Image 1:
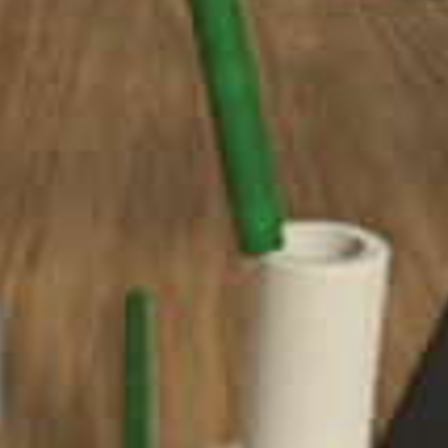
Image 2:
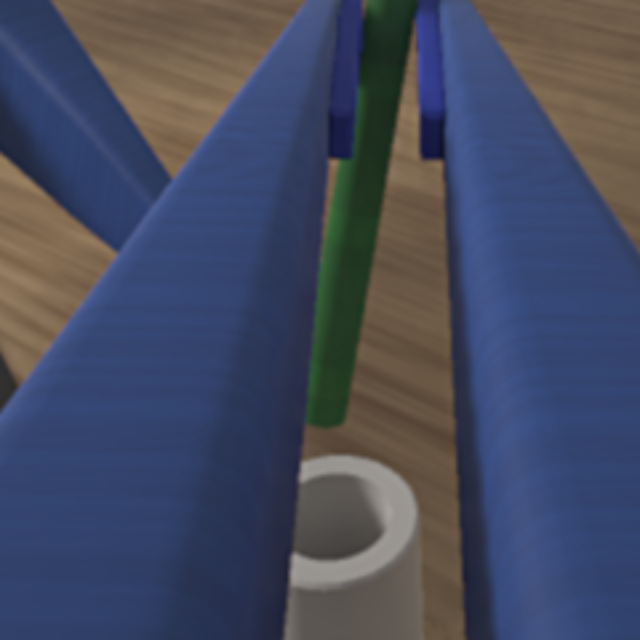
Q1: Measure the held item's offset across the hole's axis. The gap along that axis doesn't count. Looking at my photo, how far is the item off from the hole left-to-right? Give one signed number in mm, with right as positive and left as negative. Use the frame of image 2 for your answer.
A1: -1 mm
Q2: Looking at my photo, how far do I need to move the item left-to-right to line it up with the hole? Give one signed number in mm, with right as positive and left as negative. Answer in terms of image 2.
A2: +1 mm
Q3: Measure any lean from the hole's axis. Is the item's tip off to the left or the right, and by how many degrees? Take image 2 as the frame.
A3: The left, 12°
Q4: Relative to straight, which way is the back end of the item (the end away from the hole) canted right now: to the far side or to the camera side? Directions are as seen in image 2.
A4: Far side
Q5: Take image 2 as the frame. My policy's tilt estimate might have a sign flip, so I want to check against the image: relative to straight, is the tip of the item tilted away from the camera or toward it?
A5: The tip is tilted toward the camera.
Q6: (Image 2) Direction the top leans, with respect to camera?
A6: Away from the camera.
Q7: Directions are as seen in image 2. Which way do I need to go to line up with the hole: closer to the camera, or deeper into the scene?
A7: Closer to the camera.
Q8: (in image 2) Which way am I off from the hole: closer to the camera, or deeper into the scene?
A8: Deeper into the scene.
